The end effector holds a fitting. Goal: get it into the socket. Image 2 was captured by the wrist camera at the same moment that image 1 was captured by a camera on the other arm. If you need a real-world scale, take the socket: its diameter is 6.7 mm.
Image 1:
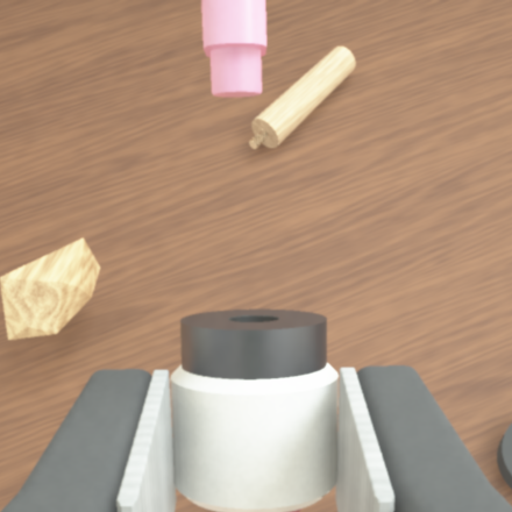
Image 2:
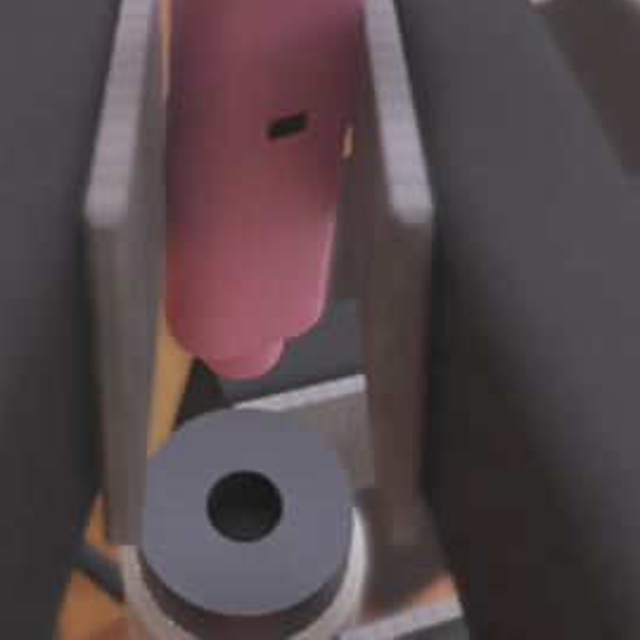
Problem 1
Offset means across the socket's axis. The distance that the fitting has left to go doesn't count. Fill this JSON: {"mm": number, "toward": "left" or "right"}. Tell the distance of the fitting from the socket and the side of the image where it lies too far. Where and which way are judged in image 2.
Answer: {"mm": 0.7, "toward": "left"}
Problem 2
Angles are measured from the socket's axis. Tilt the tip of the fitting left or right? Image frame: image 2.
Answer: Right
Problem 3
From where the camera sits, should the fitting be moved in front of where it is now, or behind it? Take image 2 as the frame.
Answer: behind
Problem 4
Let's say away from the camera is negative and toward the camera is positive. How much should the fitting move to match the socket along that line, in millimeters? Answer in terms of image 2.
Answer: -2.3 mm
